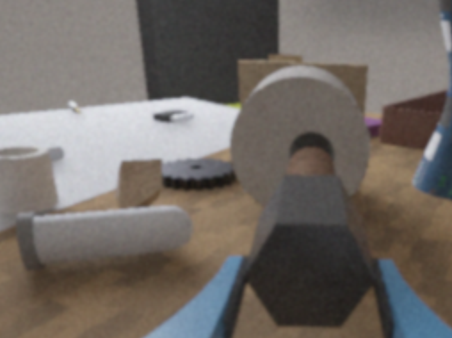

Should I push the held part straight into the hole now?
Yes. It's lined up and straight, so push it straight in.
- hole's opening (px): (311, 155)
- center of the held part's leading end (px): (311, 171)
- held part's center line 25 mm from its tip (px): (311, 188)
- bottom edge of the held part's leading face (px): (311, 194)
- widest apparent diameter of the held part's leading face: 47 px
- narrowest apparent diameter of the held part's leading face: 46 px
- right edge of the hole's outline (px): (334, 155)
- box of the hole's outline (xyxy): [288, 131, 334, 178]
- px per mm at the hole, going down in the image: 2.1
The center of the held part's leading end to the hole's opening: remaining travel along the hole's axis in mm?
Hard to tell from nearly end-on: probably 21 to 47 mm. A side view would help.
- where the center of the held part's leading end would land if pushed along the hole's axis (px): (311, 155)
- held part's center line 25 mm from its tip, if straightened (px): (310, 188)
